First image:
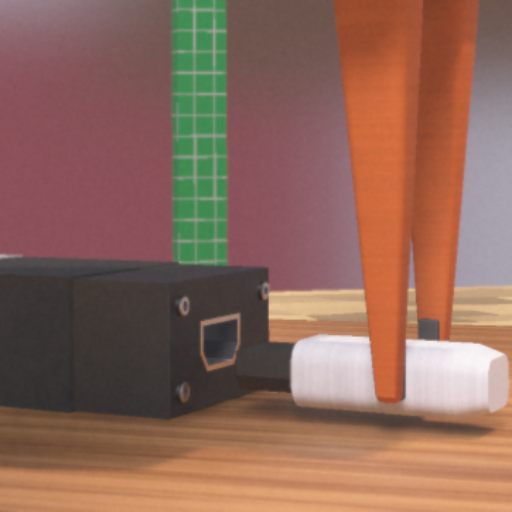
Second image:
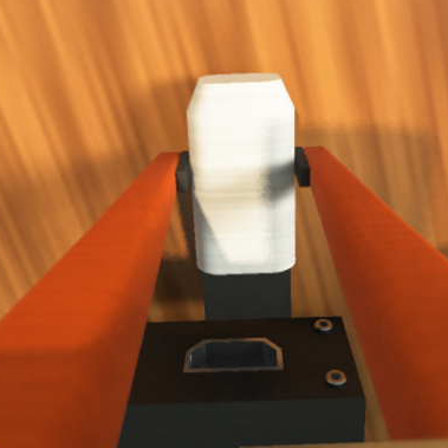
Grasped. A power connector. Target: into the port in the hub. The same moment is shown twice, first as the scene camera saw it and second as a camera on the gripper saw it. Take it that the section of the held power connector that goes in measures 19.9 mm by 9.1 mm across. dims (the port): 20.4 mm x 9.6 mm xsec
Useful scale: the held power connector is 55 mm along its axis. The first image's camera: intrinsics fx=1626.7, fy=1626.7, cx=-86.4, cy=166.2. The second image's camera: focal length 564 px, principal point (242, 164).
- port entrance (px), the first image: (220, 342)
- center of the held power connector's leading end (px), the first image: (252, 365)
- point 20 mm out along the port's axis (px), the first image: (301, 347)
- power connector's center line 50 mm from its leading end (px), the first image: (472, 381)
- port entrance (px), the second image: (233, 354)
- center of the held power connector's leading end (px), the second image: (247, 308)
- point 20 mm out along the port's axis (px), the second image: (230, 279)
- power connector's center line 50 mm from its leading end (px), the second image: (240, 103)
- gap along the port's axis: 9.4 mm
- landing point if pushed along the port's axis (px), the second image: (249, 342)
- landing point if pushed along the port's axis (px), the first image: (214, 362)

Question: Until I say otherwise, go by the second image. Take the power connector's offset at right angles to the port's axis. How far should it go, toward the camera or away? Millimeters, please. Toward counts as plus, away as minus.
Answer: +4.3 mm

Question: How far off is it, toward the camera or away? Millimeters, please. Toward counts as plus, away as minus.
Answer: -4.3 mm

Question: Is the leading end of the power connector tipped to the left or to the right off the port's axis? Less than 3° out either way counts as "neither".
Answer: neither

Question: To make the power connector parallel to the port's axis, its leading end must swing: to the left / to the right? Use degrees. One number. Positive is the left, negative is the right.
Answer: 0

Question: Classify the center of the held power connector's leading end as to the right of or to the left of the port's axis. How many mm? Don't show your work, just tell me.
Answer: right, 3.8 mm

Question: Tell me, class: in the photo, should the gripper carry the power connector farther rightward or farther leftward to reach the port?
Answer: It should carry it farther leftward.
